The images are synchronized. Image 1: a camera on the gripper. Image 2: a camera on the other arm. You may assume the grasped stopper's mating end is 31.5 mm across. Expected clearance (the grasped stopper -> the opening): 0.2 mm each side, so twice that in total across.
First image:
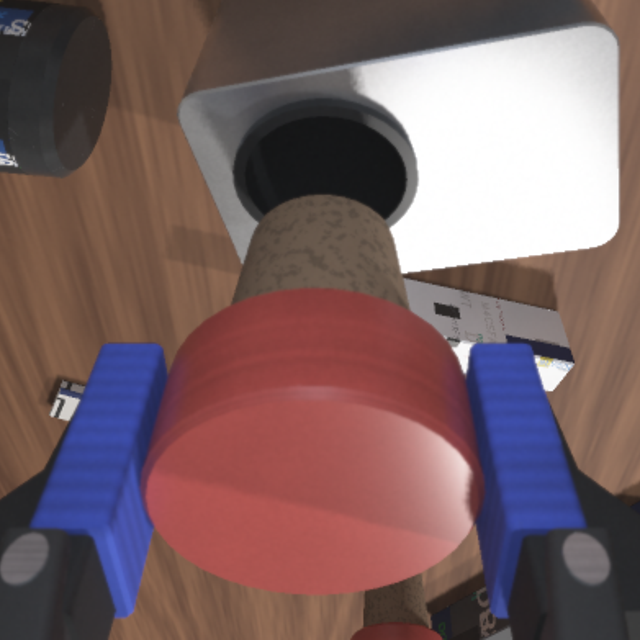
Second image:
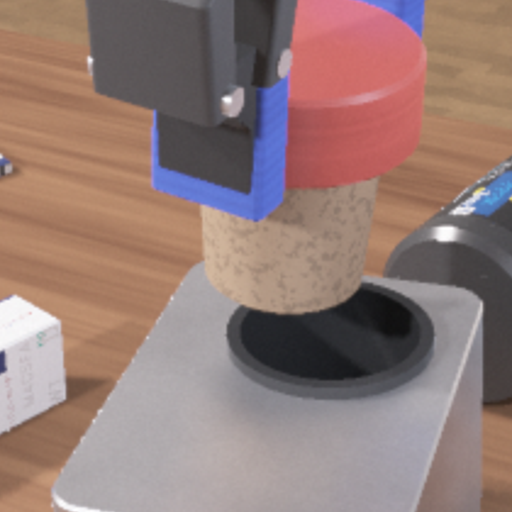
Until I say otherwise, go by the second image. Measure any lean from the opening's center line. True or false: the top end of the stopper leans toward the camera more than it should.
True
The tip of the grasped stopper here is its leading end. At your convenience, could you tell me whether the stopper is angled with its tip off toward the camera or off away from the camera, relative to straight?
Away
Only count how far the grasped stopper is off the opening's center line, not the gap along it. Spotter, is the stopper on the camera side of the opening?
No
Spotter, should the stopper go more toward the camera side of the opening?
Yes
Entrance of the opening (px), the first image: (325, 181)
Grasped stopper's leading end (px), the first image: (323, 253)
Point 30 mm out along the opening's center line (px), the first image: (318, 314)
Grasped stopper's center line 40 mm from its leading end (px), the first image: (314, 470)
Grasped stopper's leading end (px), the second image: (283, 268)
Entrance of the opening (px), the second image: (329, 330)
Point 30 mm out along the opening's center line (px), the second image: (326, 177)
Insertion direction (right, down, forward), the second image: [0.05, 0.94, 0.34]
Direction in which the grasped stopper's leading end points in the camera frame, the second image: [-0.01, 0.92, 0.39]
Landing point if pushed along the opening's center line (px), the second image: (284, 317)
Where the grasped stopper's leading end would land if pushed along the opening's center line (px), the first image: (325, 214)
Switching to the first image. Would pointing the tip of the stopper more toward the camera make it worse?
No
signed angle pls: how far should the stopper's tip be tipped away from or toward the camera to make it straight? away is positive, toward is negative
-5°
